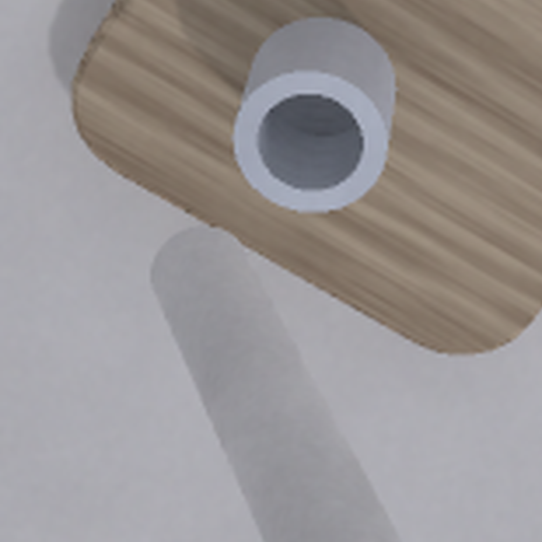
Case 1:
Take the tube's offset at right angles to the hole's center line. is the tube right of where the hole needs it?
no
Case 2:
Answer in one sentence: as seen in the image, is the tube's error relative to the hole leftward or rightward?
Its error is leftward.
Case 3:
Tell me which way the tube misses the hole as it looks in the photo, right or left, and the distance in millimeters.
Left, 5.9 millimeters
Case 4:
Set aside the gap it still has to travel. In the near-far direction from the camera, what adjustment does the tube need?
Move it nearer the camera.
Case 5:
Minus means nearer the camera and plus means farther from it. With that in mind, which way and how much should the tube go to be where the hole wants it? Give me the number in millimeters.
-6.9 mm
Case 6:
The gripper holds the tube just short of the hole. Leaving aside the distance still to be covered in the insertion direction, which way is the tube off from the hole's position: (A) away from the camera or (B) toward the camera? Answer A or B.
A
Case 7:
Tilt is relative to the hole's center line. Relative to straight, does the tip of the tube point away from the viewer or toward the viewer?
away
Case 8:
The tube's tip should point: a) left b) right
b
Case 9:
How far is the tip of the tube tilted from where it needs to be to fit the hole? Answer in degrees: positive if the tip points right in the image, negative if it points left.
-17.5°
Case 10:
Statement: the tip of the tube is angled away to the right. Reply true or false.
false
